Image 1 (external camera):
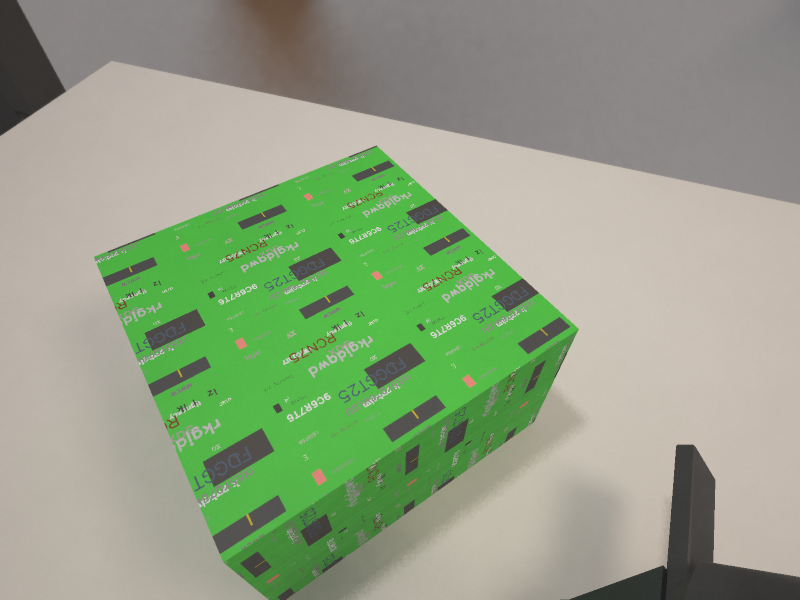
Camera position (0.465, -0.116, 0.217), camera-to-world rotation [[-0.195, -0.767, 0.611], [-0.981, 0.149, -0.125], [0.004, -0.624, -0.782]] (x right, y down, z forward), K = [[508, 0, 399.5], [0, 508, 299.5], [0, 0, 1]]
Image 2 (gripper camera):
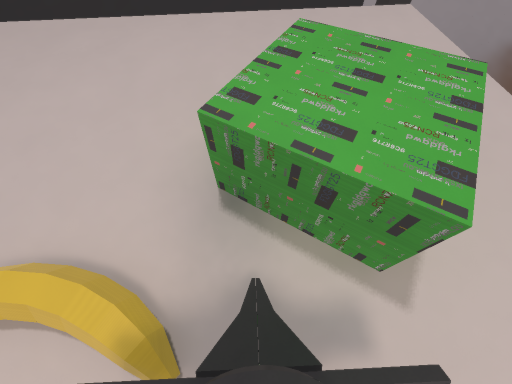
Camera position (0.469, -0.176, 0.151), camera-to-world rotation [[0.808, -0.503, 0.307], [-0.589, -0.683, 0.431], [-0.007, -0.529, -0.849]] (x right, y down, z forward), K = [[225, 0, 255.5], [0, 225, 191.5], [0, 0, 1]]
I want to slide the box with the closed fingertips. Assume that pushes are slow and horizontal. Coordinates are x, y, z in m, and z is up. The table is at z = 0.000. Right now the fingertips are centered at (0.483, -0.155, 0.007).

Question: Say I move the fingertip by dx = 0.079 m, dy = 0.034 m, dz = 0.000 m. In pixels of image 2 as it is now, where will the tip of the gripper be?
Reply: (311, 182)

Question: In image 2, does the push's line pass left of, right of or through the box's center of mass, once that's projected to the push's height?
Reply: Through it

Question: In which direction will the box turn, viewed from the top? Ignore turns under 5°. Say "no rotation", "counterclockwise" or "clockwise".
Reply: no rotation

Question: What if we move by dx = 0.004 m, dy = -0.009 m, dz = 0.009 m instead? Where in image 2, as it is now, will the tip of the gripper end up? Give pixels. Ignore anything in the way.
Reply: (269, 288)
